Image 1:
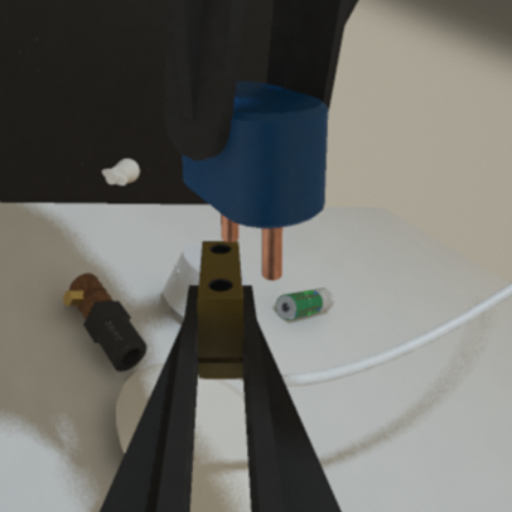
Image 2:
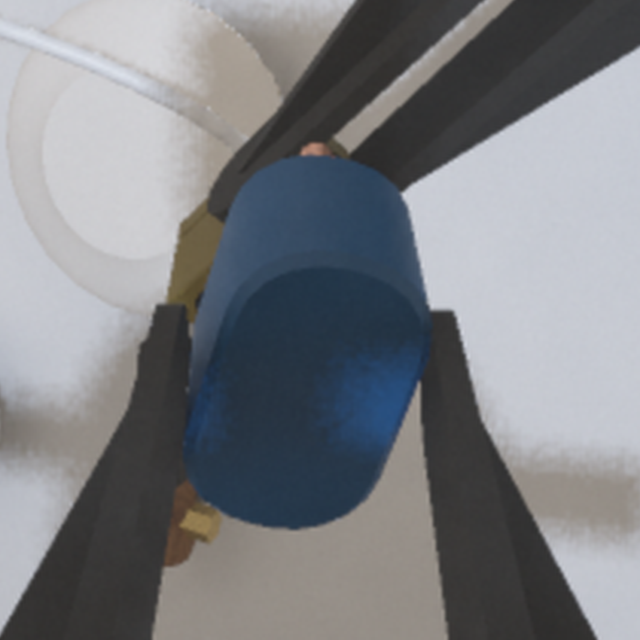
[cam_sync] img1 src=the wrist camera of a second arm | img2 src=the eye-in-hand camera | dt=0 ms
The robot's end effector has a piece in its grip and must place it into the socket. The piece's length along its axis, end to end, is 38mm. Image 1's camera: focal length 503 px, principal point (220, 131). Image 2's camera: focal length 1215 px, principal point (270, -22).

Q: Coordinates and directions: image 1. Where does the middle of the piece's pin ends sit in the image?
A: (249, 256)

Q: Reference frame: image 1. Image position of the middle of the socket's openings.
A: (220, 265)

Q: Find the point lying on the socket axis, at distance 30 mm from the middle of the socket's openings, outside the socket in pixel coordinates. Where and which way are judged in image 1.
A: (220, 156)

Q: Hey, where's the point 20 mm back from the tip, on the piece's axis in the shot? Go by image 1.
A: (249, 174)

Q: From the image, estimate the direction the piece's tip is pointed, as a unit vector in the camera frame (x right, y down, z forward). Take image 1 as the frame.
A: [0.02, 0.96, 0.27]

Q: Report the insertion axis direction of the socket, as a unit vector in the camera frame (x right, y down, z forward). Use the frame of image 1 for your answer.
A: [0.00, 0.97, 0.24]

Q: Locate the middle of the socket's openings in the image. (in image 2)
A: (257, 266)

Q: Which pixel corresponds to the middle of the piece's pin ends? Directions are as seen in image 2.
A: (296, 214)

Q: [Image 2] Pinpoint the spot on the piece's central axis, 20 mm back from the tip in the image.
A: (300, 304)

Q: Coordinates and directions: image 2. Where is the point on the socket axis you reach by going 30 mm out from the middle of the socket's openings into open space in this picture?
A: (247, 406)

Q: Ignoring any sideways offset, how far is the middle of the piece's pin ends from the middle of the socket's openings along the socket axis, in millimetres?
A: 11.0 mm

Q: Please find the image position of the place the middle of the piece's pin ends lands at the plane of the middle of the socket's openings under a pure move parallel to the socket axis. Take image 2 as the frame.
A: (297, 172)

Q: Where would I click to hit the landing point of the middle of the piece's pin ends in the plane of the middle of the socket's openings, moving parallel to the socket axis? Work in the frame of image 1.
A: (248, 299)

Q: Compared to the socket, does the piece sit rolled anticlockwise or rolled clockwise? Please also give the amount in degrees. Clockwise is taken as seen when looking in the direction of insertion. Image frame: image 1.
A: 27° anticlockwise

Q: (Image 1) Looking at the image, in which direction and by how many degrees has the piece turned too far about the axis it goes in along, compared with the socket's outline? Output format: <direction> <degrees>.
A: counterclockwise 27

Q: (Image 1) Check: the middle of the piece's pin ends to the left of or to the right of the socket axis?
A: right

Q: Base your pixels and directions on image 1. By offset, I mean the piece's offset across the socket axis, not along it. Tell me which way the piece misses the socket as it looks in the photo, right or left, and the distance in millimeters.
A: Right, 7.1 millimeters

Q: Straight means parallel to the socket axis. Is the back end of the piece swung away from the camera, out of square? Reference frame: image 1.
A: No

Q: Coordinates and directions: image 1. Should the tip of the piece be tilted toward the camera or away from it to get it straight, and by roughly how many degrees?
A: Toward the camera, 2°

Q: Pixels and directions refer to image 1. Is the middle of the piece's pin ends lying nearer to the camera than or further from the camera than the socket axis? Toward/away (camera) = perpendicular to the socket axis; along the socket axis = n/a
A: nearer

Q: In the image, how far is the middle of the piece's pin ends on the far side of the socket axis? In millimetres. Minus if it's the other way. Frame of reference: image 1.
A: -15.8

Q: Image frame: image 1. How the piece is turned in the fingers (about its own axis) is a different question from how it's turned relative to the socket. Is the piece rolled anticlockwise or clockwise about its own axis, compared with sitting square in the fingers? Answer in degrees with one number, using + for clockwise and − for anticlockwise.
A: 16

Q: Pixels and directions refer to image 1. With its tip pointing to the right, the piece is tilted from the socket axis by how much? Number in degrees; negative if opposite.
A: 1

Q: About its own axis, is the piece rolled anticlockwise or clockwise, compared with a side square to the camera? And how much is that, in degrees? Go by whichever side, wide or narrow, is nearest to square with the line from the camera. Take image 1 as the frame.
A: 30° anticlockwise
